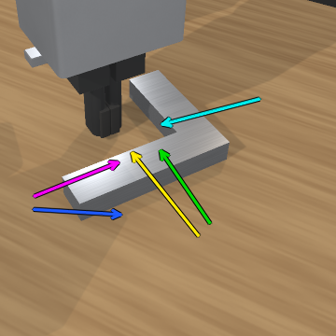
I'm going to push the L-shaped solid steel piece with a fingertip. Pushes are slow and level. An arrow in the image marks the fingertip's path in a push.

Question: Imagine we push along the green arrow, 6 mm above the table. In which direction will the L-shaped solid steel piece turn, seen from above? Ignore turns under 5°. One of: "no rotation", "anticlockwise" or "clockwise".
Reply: no rotation
